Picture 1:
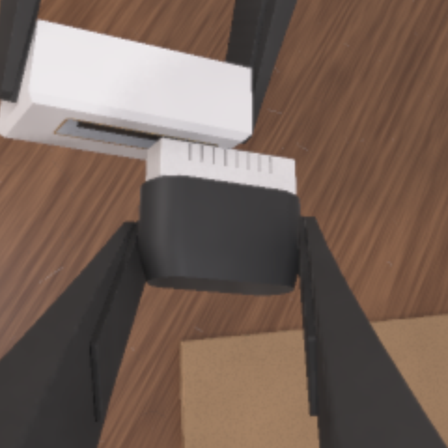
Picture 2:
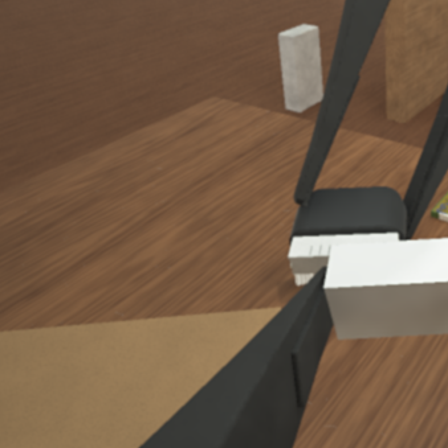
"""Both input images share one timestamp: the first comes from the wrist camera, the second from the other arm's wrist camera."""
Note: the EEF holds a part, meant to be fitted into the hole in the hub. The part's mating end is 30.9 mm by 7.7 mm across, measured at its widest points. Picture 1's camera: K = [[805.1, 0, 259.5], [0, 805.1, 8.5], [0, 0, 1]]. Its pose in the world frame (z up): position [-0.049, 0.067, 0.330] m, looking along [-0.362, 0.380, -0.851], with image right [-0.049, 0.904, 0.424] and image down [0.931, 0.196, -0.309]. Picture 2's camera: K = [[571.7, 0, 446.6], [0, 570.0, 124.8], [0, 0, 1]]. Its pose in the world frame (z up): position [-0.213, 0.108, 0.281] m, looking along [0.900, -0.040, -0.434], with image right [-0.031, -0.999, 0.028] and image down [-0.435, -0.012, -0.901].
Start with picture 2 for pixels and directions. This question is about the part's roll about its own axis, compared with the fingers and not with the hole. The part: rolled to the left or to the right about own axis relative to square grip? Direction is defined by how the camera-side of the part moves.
left
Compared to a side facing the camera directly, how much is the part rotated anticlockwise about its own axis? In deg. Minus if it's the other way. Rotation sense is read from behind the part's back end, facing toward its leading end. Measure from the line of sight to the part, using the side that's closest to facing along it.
-14
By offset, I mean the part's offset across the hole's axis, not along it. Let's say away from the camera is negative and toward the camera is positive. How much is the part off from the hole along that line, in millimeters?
-3 mm
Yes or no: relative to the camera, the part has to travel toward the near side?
Yes
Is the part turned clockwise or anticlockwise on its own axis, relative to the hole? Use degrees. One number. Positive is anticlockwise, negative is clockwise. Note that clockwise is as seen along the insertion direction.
1
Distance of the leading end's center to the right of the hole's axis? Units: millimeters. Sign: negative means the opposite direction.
-19
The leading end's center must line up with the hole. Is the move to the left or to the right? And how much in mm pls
right, 19 mm
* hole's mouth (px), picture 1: (138, 139)
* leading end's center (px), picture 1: (222, 154)
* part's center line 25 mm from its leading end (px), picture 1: (222, 276)
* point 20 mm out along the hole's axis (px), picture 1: (132, 240)
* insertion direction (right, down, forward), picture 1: [-0.02, -0.87, 0.50]
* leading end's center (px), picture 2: (344, 264)
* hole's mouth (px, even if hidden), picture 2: (410, 261)
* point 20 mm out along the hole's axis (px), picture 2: (411, 212)
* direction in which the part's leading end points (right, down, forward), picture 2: [0.03, 0.58, -0.82]
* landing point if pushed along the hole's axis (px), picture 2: (344, 264)
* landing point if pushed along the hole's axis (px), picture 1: (222, 153)
